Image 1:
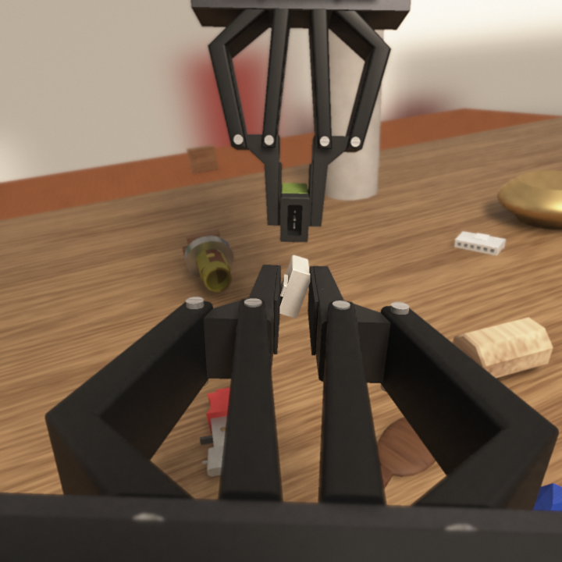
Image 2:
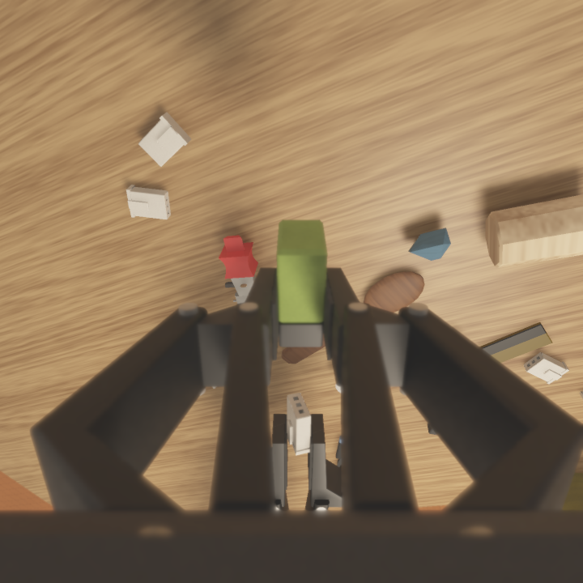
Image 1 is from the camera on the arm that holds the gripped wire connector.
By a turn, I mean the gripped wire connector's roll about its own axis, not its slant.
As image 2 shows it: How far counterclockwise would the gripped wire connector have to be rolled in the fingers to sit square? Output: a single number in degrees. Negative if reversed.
-17
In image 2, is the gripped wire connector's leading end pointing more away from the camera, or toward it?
toward
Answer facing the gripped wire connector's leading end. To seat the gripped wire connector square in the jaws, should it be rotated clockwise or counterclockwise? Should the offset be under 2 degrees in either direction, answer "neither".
clockwise
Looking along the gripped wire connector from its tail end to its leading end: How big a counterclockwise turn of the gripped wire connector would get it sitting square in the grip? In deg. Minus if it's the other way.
17
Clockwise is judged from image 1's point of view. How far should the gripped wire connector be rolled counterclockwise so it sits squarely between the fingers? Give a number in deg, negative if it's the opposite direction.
17
